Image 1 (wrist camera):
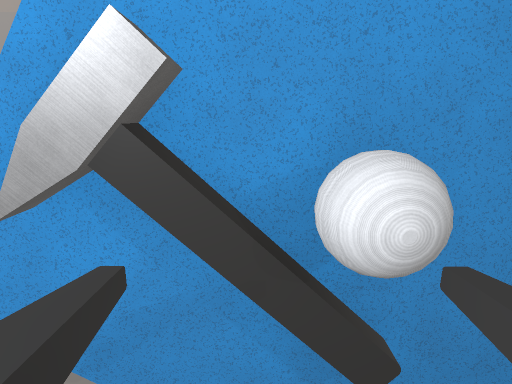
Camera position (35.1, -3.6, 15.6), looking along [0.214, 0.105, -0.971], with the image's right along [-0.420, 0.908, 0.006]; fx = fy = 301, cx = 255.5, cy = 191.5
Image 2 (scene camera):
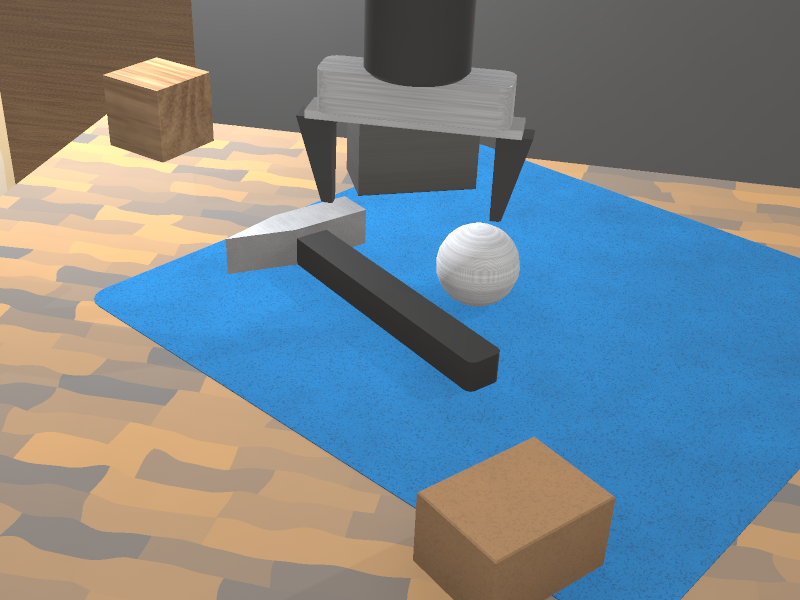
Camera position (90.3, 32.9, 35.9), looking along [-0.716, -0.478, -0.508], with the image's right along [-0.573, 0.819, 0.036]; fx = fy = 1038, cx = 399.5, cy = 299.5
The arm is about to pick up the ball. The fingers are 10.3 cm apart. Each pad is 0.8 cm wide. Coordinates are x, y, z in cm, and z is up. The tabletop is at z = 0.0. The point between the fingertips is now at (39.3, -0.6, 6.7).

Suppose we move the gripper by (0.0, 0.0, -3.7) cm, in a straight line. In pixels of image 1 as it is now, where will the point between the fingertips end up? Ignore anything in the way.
(276, 234)

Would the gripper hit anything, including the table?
Yes.
